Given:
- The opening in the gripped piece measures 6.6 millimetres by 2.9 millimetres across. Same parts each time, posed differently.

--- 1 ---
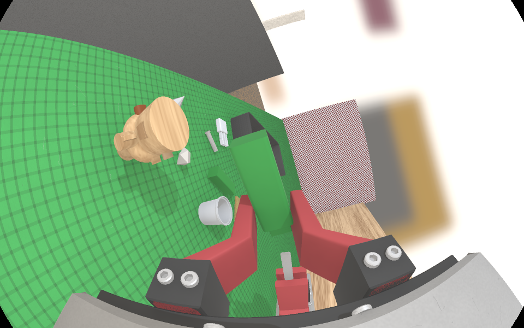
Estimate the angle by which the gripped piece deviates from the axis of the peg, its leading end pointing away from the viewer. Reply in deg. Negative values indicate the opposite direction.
0

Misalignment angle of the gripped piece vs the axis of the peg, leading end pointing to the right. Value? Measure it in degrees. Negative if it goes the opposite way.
+8

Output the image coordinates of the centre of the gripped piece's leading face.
(281, 229)

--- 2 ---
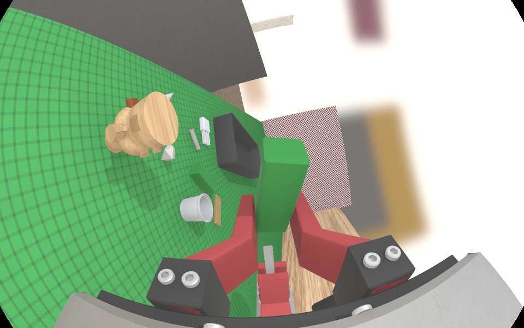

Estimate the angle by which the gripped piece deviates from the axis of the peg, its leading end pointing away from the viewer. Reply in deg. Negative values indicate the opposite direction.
+18

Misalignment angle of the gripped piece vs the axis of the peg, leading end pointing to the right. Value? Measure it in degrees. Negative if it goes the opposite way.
-9

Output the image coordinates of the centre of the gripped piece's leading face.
(268, 227)

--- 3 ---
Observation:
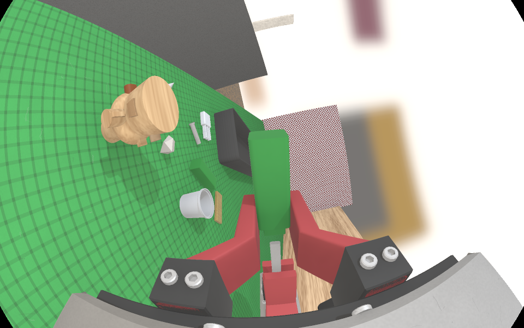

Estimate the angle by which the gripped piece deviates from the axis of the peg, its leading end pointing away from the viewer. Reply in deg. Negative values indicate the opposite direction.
0

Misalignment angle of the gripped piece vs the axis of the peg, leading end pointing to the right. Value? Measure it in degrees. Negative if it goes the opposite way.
0

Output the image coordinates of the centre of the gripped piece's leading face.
(274, 230)

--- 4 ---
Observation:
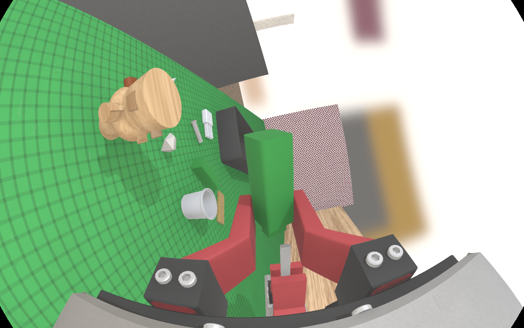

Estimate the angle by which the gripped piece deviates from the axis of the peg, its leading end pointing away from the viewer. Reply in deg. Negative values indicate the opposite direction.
0

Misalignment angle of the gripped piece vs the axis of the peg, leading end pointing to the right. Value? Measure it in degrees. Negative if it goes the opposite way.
0

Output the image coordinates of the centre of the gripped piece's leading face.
(274, 230)

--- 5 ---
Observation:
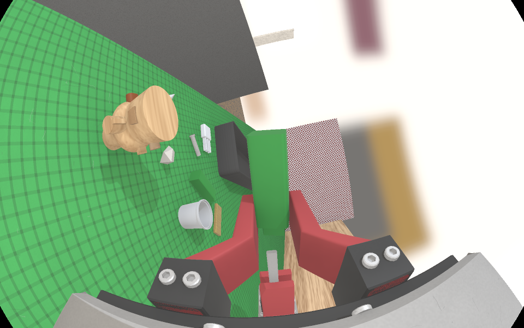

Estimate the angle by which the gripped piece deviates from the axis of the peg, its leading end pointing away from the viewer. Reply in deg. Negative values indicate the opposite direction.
0

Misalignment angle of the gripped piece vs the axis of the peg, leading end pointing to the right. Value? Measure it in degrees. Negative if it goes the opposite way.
0

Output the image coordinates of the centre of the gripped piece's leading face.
(274, 231)

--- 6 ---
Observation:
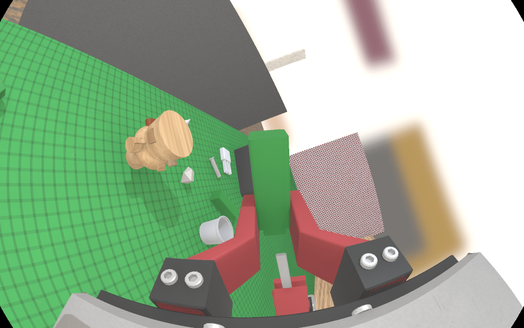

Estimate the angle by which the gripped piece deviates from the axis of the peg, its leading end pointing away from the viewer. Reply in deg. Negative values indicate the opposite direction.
+13

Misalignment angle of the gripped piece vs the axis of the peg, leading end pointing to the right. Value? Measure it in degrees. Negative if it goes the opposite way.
-6

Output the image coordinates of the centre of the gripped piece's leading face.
(274, 230)

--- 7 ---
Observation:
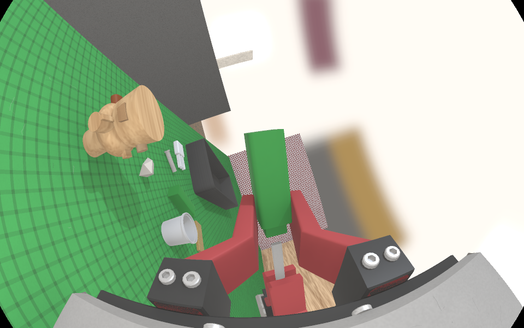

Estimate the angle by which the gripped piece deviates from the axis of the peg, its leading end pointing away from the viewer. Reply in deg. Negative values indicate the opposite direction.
0

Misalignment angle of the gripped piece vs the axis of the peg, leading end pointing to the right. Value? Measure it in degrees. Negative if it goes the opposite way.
0

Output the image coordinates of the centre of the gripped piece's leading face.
(275, 232)
